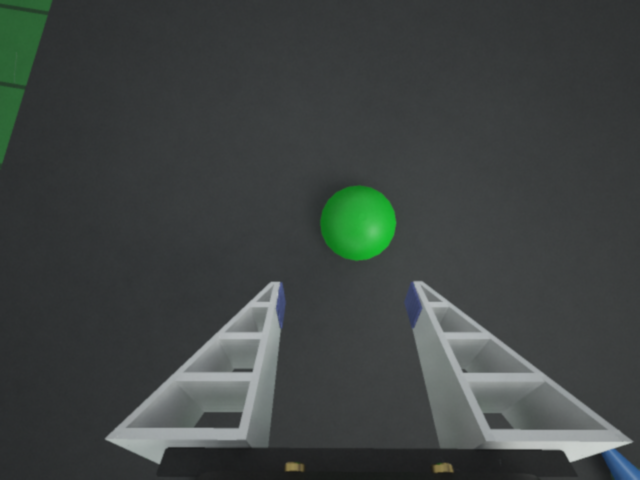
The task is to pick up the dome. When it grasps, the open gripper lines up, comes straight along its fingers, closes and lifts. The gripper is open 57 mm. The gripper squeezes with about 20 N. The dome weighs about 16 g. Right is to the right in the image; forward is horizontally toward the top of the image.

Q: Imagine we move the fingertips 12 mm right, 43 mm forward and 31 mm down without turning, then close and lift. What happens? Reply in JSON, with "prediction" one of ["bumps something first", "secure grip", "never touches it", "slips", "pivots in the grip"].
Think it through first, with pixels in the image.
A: Open fingertips: (312, 213) and (408, 212)
Their height above the table: 9 mm
Way in: clear.
The fingers overlap it by 20 mm from their tips.
Width at the pads: 44 mm
Once gripped, the pads press on it about 15° from head-on.
Weight: about 16 g
Center of mass: (359, 221)
The pads can hold that.
Answer: {"prediction": "secure grip"}

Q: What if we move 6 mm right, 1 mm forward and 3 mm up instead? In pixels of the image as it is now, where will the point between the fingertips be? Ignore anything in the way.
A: (358, 290)

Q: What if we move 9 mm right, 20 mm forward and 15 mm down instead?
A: (360, 250)
